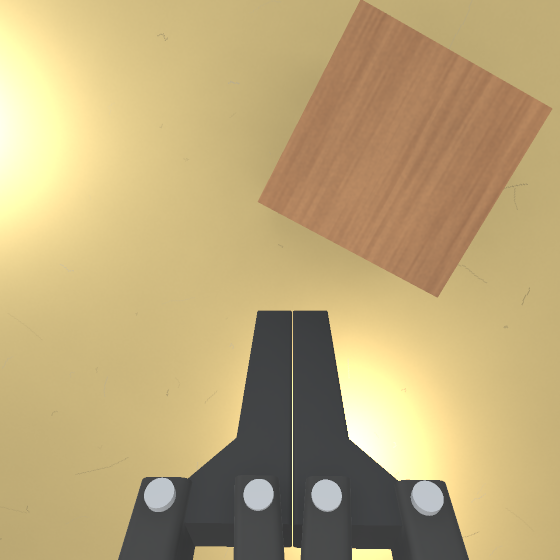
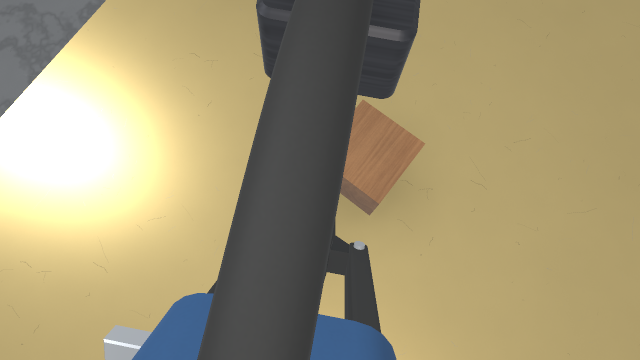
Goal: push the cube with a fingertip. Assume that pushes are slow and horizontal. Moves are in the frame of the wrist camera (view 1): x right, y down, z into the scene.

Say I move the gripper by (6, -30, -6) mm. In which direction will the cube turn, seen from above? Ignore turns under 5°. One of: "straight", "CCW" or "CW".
CW
